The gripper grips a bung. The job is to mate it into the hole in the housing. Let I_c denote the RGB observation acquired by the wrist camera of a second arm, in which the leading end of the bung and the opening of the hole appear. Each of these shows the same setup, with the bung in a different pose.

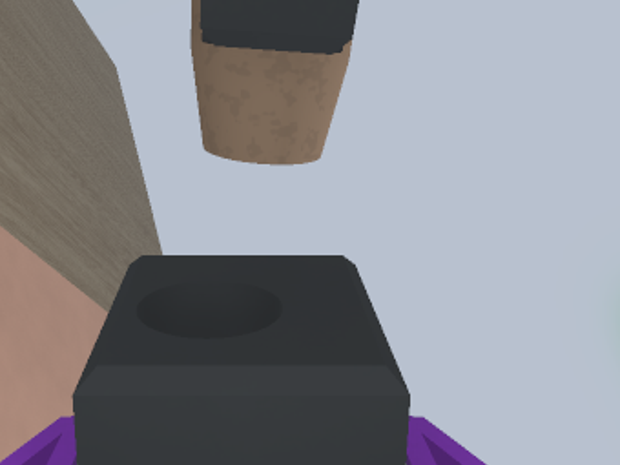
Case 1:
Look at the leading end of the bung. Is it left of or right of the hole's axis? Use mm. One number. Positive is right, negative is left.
7
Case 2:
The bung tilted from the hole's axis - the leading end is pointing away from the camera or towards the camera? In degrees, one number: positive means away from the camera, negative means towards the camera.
1.5
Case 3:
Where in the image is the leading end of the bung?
(262, 150)

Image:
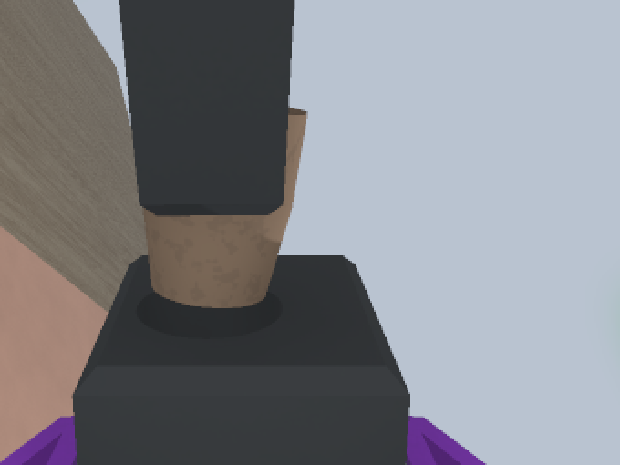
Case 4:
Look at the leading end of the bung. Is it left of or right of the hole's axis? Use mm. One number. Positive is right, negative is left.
0
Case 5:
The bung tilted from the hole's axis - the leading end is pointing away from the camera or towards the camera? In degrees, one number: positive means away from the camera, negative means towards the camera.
-3.0
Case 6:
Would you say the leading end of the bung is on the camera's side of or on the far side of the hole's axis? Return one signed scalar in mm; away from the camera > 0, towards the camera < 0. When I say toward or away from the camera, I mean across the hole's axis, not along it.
-2
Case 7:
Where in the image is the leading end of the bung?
(209, 287)

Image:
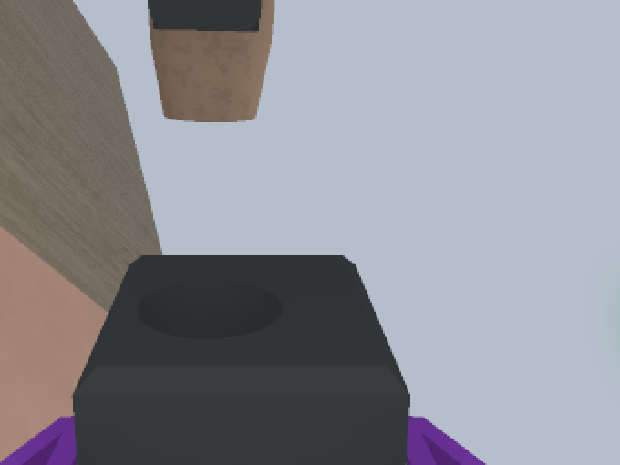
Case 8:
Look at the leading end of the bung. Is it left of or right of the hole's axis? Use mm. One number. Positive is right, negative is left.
0
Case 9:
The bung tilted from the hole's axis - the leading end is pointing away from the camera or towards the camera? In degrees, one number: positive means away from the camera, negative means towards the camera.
-1.5
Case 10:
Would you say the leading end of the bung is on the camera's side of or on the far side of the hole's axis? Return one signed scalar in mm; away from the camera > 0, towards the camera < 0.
27
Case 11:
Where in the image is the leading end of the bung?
(210, 116)

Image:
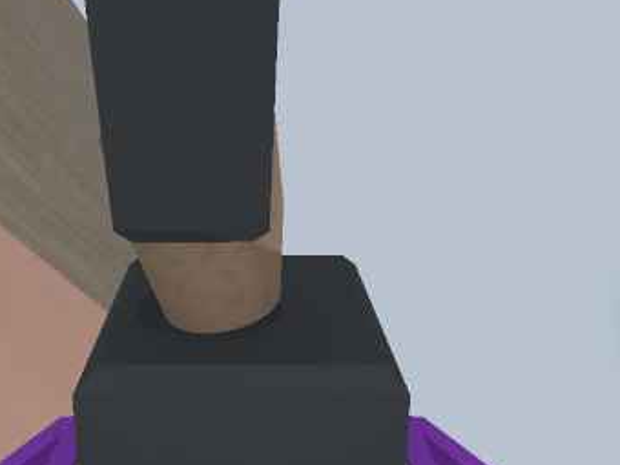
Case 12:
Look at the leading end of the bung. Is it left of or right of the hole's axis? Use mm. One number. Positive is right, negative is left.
2
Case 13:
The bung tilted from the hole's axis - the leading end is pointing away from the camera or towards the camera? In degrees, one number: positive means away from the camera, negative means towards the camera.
7.3
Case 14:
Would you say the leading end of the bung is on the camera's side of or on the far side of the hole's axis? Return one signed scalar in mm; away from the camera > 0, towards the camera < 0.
-4
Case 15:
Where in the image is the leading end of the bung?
(222, 300)

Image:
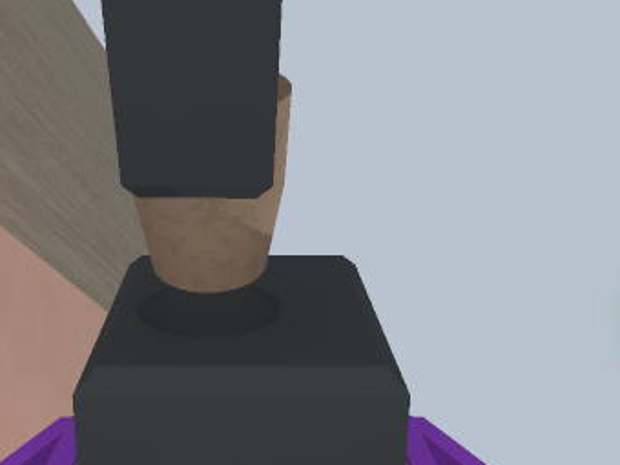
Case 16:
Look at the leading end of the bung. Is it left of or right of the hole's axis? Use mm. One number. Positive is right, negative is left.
0
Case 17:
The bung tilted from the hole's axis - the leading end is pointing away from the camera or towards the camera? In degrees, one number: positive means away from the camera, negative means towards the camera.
11.6
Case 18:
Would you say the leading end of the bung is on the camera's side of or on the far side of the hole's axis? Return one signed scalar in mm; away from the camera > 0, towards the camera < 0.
0
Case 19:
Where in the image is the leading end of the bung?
(209, 261)

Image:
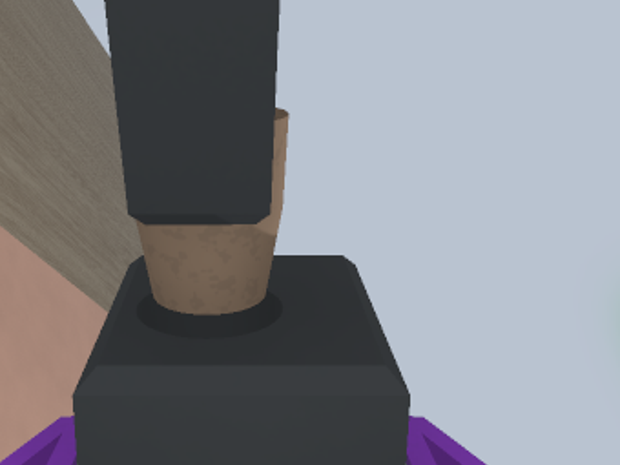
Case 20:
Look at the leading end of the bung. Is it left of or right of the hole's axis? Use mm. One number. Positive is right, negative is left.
0
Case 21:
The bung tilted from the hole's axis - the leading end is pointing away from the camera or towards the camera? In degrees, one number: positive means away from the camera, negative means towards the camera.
0.0
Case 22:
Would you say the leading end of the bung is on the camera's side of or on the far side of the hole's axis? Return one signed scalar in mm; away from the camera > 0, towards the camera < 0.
0
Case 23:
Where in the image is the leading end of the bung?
(209, 292)

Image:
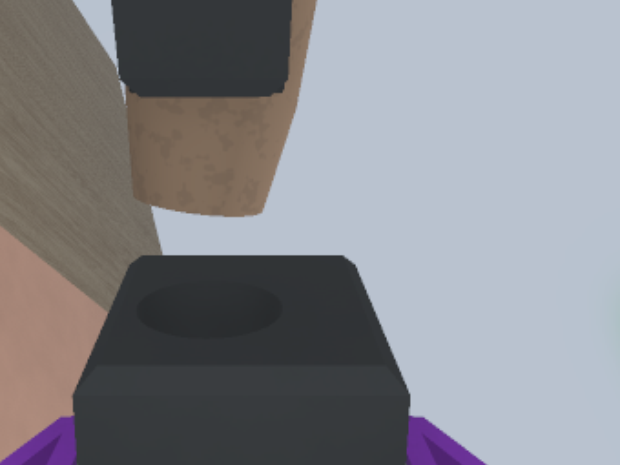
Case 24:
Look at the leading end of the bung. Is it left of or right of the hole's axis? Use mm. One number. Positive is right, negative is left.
-1
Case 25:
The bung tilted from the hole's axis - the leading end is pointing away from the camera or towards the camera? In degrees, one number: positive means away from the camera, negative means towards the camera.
-5.0
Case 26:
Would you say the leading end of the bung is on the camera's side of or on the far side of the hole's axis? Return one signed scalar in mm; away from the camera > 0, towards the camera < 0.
-10
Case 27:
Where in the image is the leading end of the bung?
(198, 202)

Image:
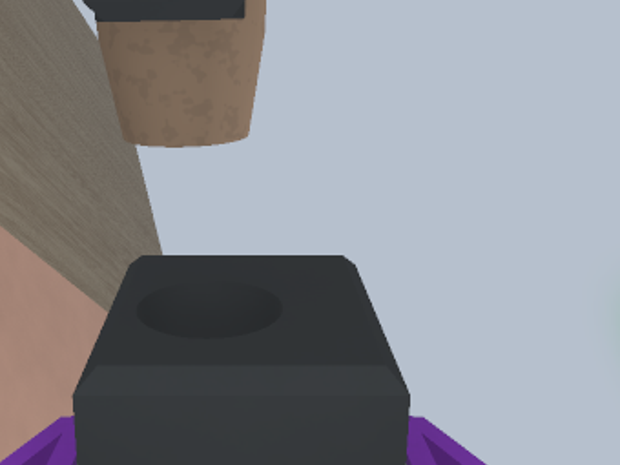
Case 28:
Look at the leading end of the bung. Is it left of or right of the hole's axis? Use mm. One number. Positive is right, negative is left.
-3
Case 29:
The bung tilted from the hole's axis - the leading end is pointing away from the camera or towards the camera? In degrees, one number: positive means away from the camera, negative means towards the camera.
-0.4
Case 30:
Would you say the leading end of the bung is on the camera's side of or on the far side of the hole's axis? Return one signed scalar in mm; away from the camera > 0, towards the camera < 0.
-4
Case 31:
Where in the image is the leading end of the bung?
(186, 135)
